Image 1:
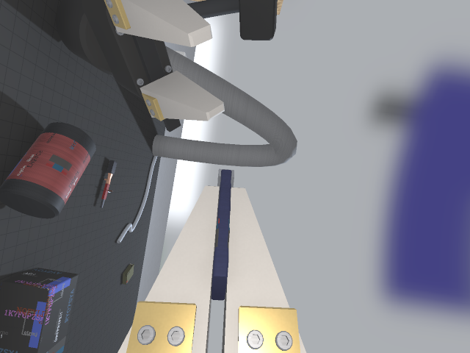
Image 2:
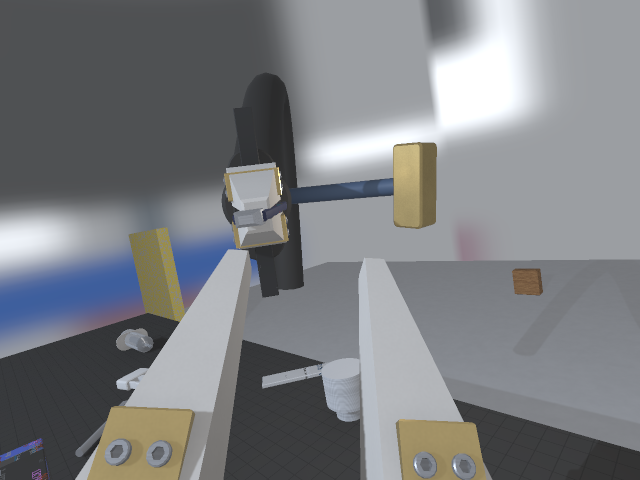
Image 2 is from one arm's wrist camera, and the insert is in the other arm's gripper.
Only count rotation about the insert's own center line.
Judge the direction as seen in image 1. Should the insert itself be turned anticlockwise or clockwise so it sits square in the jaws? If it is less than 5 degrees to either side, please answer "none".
none

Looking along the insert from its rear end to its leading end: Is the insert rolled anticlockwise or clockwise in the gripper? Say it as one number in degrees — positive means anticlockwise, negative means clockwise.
-1
